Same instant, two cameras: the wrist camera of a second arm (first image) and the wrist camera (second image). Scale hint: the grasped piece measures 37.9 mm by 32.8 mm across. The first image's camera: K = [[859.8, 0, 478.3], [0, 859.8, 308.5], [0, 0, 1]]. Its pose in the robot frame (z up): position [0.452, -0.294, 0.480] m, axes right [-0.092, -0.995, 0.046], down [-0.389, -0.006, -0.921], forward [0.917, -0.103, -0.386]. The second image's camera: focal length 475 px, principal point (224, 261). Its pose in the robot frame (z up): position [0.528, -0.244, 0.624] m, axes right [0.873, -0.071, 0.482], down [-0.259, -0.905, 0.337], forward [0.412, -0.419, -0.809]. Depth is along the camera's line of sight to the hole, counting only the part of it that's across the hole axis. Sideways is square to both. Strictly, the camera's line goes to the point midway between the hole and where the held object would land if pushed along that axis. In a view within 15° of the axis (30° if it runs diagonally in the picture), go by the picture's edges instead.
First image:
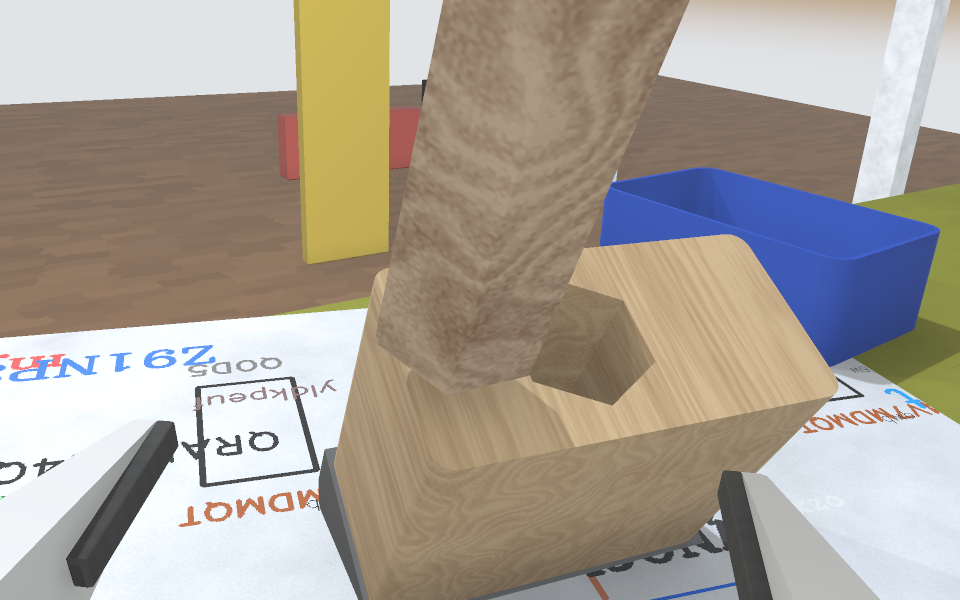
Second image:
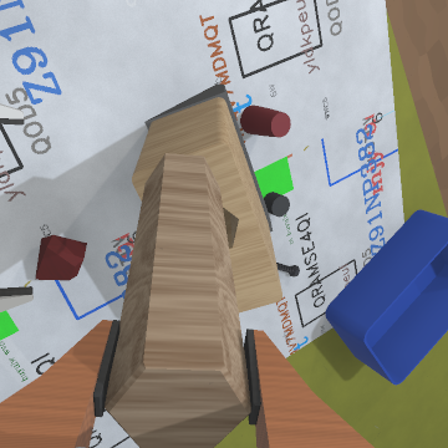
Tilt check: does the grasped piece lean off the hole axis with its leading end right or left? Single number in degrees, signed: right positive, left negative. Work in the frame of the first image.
2

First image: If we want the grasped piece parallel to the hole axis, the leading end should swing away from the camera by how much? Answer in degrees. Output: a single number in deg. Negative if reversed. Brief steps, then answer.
If it were straight, the grasped piece would be seen about 40° from end-on
It's seen about 42° from end-on
Its tail end leans 42 - 40 = 2° farther from the camera, so its leading end points closer to the camera
Final answer: 2

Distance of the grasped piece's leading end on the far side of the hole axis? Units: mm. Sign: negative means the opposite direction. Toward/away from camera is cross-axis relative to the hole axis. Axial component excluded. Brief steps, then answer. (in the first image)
The first image: leading end at (456, 328), hole at (580, 338)
The second image: leading end at (182, 184), hole at (207, 229)
Let g be the gap along the axis, d the offset away from the first image's camera, and s the offset to the right in the first image
s ≈ -26.4 mm
In the first image it looks -10.8 mm out along the axis: 0.67 g + 0.74 d + 0.07 s = -10.8
In the second image it looks -12.8 mm across the axis (right is positive): 0.95 d - 0.31 s = -12.8
Solving: g = 11.0 mm, d = -22.1 mm
Final answer: -22.1

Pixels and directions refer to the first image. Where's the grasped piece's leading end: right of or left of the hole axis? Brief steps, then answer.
Leading end at (456, 328), hole at (580, 338)
Gap along the axis ≈ 11.0 mm
Pushed straight in, it lands at (445, 358)
Its miss has a component of 114.2 px left
Scale that way ≈ 4.32 px/mm
Offset = 114.2 / 4.32 = 26.4 mm
Final answer: left
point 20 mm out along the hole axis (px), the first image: (609, 285)
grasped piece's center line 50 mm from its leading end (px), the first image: (513, 143)
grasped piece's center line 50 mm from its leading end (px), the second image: (182, 232)
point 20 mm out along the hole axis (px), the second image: (206, 248)
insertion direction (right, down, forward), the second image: [-0.02, -0.55, 0.83]
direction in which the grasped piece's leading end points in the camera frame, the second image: [-0.07, -0.53, 0.84]
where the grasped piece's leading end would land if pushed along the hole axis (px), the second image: (184, 176)
